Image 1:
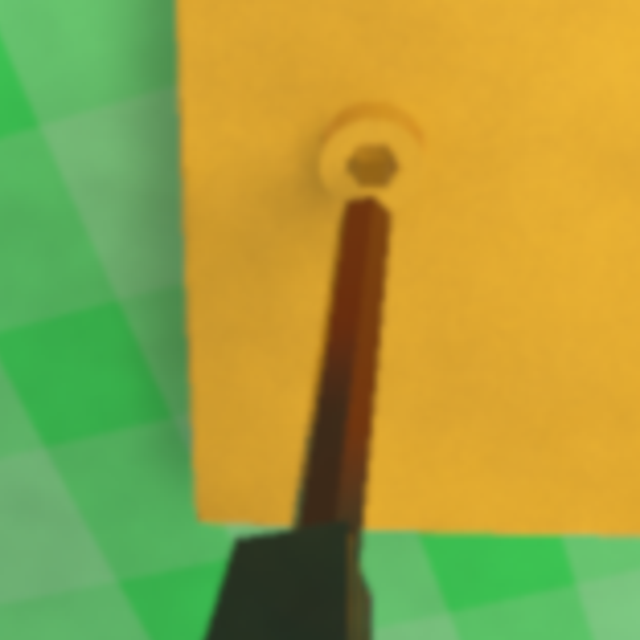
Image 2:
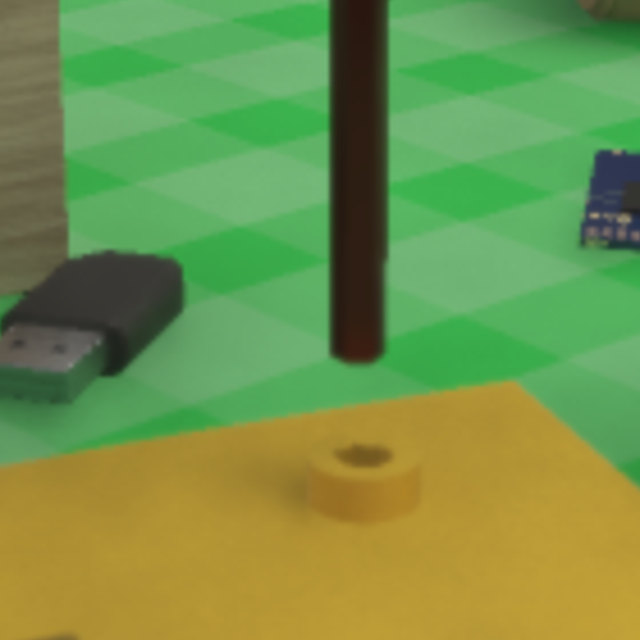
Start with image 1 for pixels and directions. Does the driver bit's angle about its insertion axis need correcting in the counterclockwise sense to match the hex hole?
No.

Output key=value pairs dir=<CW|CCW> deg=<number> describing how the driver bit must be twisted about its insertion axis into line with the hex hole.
dir=CW deg=14

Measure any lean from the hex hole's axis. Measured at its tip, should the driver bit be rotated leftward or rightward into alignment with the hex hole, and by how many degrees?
Leftward, 2°
